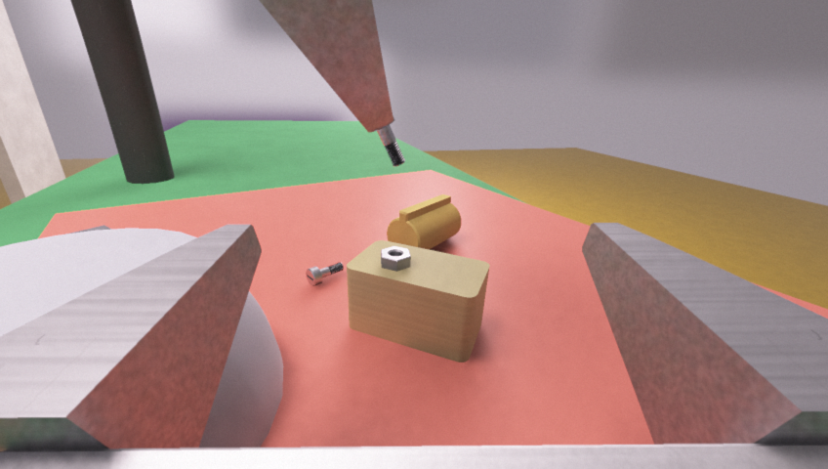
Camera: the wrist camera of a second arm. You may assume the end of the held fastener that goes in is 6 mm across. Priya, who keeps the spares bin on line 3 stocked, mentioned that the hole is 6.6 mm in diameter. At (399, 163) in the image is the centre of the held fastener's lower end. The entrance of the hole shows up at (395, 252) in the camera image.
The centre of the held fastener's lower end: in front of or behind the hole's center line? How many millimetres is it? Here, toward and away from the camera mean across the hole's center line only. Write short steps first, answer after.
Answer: Tip at (399, 163), hole at (395, 252)
Gap along the axis ≈ 44.2 mm
Pushed straight in, it lands at (397, 255)
Its miss has a component of 2.6 px toward the viewer
Scale that way ≈ 0.92 px/mm
Offset = 2.6 / 0.92 = 2.8 mm
=> in front, 2.8 mm

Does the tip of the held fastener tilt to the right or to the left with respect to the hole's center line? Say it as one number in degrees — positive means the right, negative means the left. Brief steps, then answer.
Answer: Tip at (399, 163)
10 mm back along its center line: (389, 142)
If it were straight, that would be at (399, 139)
The difference has a component of 10.2 px to the left
At about 2.39 px/mm, that's 10.2 / 2.39 = 4.3 mm
Its top leans asin(4.3 / 10) = 25° that way, so its tip points to the right
=> 25
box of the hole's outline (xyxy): [388, 249, 402, 255]
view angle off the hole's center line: 64°
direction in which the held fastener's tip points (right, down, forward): [0.39, 0.80, 0.47]
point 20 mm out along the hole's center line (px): (396, 214)
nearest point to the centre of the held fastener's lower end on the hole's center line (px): (397, 162)
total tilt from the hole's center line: 26°
